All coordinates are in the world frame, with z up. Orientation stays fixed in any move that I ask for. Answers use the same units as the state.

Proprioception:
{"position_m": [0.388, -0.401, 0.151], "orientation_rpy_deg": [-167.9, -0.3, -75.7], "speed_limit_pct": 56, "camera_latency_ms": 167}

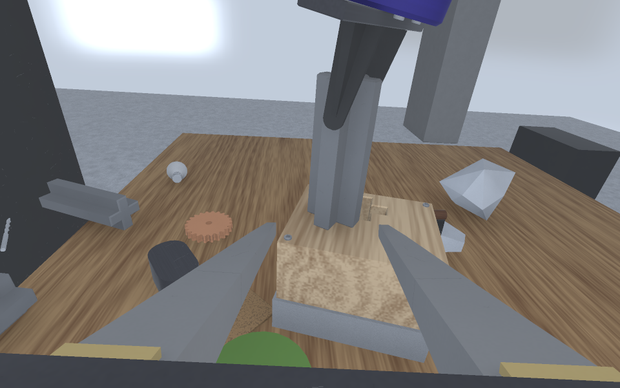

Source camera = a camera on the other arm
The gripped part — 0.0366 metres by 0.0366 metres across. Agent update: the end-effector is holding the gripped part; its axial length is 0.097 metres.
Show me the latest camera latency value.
167 ms
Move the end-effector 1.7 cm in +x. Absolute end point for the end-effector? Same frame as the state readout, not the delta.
[0.405, -0.401, 0.151]
